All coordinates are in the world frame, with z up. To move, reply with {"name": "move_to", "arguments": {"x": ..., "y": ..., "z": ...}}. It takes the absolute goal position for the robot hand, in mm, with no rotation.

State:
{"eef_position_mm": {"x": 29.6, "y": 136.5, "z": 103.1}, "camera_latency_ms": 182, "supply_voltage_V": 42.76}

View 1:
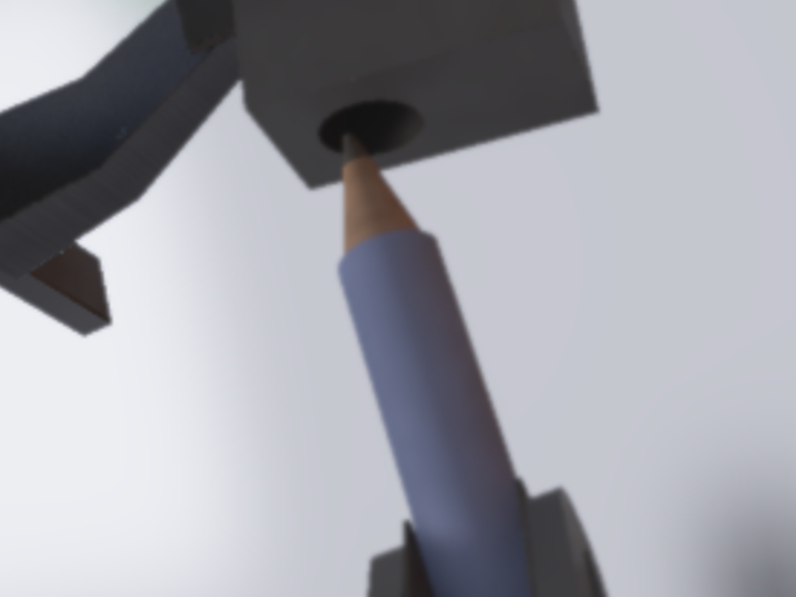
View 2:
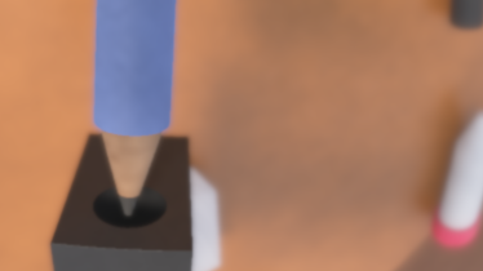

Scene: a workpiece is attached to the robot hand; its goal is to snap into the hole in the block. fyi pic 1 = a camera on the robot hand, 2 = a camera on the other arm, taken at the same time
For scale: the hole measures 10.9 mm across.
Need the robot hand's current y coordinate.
136.5 mm

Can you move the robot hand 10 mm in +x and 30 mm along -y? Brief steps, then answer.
Now at {"x": 29.6, "y": 136.5, "z": 103.1}
Move by {"x": 10.0, "y": -30.0, "z": 0.0}
x: 29.6 + 10.0 = 39.6
y: 136.5 - 30.0 = 106.5
z: 103.1 + 0.0 = 103.1
Answer: {"name": "move_to", "arguments": {"x": 39.6, "y": 106.5, "z": 103.1}}
